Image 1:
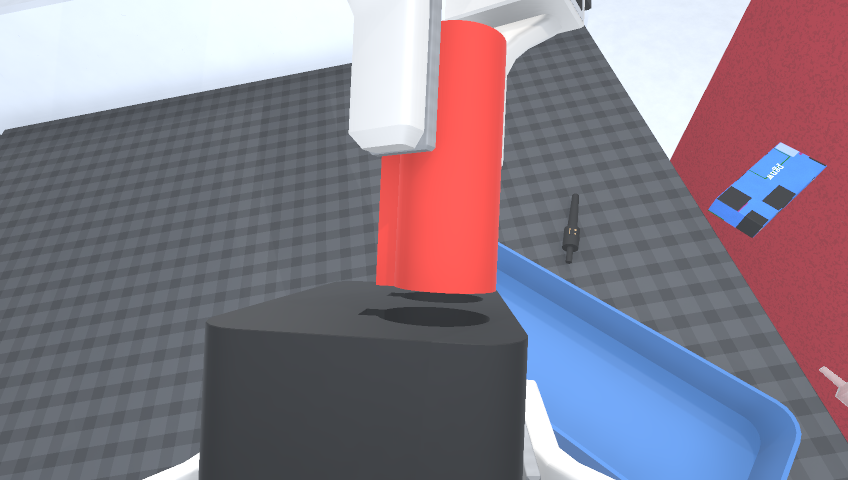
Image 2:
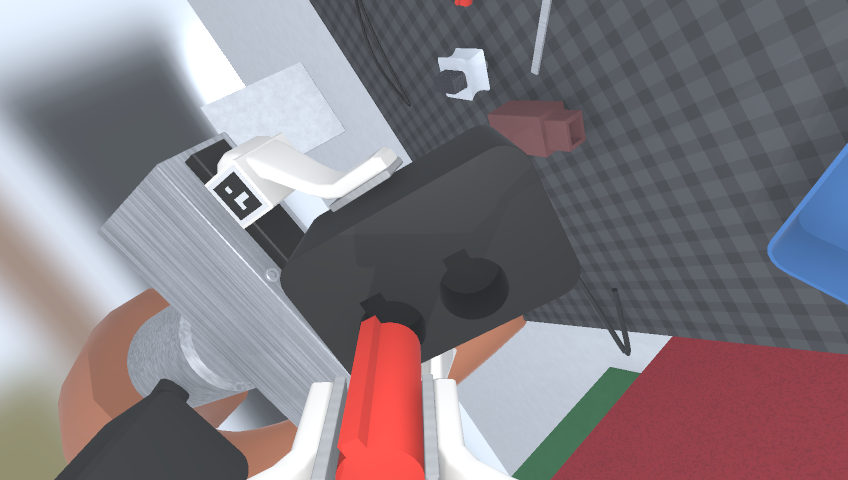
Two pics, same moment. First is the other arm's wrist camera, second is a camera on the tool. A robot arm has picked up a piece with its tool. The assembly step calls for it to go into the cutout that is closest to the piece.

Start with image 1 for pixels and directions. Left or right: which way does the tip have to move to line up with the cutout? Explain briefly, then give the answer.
Tip at x=444, y=287, cutout at x=433, y=315
Gap along the axis ≈ 4.7 mm
Pushed straight in, it lands at x=443, y=317
Its miss has a component of 10.2 px right
Scale that way ≈ 6.43 px/mm
Offset = 10.2 / 6.43 = 1.6 mm
So: Left
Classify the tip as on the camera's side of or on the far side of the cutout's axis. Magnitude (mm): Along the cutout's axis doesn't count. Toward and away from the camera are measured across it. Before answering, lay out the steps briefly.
Image 1: tip at x=444, y=287, cutout at x=433, y=315
Image 2: tip at x=390, y=348, cutout at x=392, y=330
Let g be the gap along the axis, d the offset away from image 1's camera, and s the offset to the right in image 1
s ≈ 1.6 mm
In image 1 it looks 4.3 mm out along the axis: 0.99 g + 0.17 d = 4.3
In image 2 it looks -0.4 mm across the axis (right is positive): 0.79 d + 0.62 s = -0.4
Solving: g = 4.6 mm, d = -1.8 mm
So: Camera's side, 1.8 mm
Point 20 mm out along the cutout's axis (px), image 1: x=438, y=188
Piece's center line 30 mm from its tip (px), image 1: x=453, y=92
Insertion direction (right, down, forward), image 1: [-0.04, 1.00, -0.01]
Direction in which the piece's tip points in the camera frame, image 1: [-0.05, 1.00, -0.01]
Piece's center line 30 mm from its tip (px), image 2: x=382, y=445
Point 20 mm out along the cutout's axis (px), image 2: x=388, y=382
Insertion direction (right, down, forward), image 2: [-0.02, -0.38, 0.92]
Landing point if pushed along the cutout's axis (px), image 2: x=390, y=337
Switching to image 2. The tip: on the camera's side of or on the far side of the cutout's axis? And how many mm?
Far side, 2.3 mm
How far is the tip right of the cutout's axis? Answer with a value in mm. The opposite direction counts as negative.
-0.4
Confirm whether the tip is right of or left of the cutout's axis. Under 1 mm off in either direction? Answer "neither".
neither
